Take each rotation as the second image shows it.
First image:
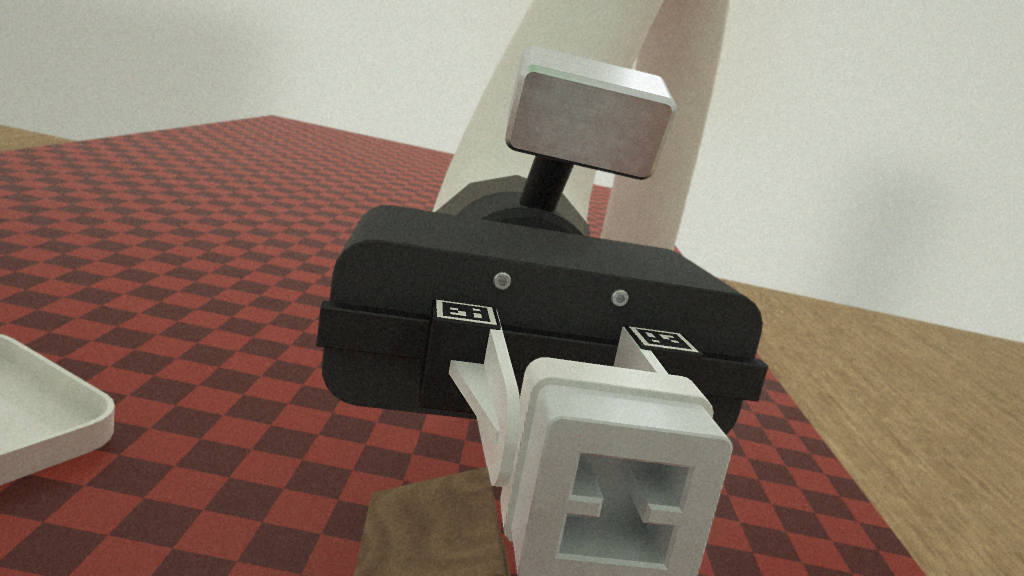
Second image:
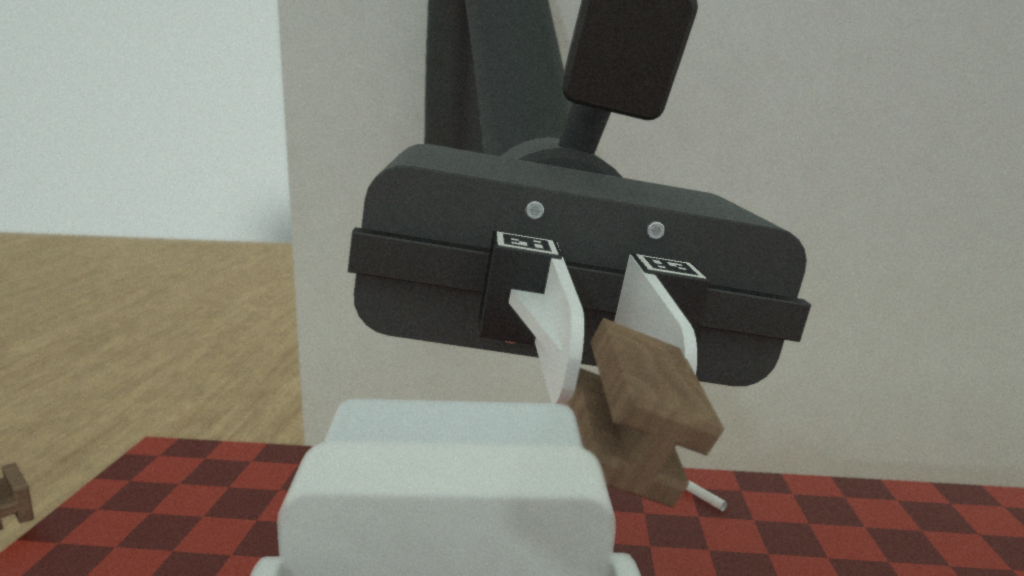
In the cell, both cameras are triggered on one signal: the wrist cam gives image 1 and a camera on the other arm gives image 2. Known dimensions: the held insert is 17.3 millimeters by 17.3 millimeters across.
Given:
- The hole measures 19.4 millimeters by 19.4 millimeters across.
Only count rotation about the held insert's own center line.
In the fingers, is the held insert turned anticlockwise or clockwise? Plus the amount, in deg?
14° clockwise
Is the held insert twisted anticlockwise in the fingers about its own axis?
no
